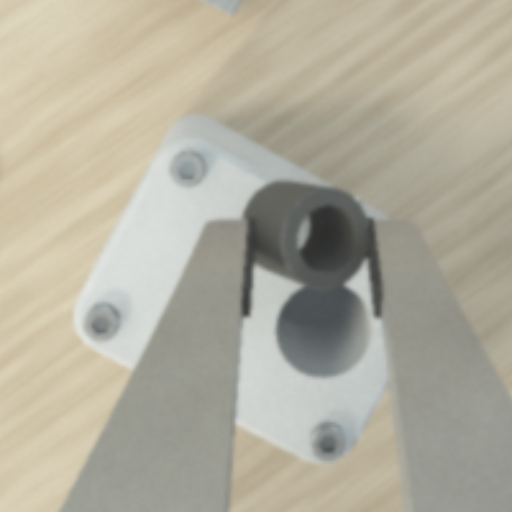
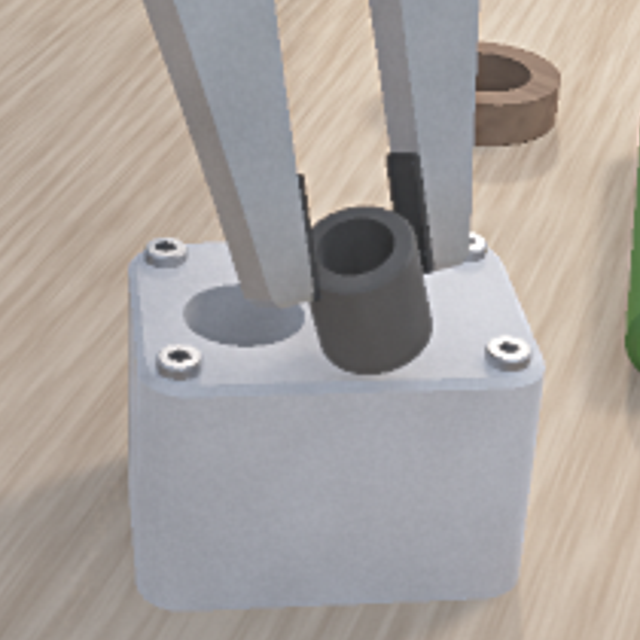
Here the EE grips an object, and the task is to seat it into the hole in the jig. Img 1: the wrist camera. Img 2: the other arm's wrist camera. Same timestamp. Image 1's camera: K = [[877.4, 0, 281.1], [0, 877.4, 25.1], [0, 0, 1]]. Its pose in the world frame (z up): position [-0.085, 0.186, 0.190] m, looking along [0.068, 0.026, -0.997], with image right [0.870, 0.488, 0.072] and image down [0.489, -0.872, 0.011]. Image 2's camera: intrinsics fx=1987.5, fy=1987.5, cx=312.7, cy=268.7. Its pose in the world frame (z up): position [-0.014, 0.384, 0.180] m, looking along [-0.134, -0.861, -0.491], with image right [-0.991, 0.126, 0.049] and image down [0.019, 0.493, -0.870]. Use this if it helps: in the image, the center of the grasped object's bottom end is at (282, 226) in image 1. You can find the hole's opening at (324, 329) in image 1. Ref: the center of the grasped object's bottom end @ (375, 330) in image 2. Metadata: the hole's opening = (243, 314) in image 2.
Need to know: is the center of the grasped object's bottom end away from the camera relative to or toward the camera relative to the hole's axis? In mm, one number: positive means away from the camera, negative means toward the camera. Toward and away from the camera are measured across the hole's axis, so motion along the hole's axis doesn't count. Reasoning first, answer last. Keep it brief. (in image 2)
Image 2: leading end at (375, 330), hole at (243, 314)
Image 1: leading end at (282, 226), hole at (324, 329)
Let g be the gap along the axis, d the offset away from image 2's camera, and s the offset to the right in image 2
s ≈ 18.1 mm
In image 2 it looks -1.5 mm out along the axis: 0.86 g + 0.51 d - 0.02 s = -1.5
In image 1 it looks -1.1 mm across the axis (right is positive): -0.84 d - 0.55 s = -1.1
Solving: g = 4.9 mm, d = -10.5 mm
Answer: -10.5
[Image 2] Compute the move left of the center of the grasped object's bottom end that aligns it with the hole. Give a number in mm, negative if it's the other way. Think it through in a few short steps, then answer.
Leading end at (375, 330), hole at (243, 314)
Gap along the axis ≈ 5.1 mm
Pushed straight in, it lands at (373, 362)
Its miss has a component of 131.8 px right
Scale that way ≈ 7.26 px/mm
Offset = 131.8 / 7.26 = 18.2 mm
Answer: 18.2
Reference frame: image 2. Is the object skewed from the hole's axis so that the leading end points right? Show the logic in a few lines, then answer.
Leading end at (375, 330)
10 mm back along its center line: (363, 280)
If it were straight, that would be at (380, 265)
The difference has a component of 16.5 px left
At about 7.63 px/mm, that's 16.5 / 7.63 = 2.2 mm
Its back end leans asin(2.2 / 10) = 13° that way, so its leading end points right
Answer: Yes
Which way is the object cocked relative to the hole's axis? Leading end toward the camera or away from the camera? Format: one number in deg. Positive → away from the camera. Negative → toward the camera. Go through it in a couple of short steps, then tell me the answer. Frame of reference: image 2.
If it were straight, the object would be seen about 59° from end-on
It's seen about 42° from end-on
Its back end leans 59 - 42 = 17° toward the camera, so its leading end points away from the camera
Answer: 17
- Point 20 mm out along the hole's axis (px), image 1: (339, 376)
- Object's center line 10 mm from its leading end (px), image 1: (308, 233)
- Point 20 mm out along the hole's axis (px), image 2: (248, 187)
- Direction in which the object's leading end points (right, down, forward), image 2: [0.18, 0.68, 0.71]
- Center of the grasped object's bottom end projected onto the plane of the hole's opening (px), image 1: (280, 219)
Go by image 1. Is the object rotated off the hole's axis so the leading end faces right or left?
Left
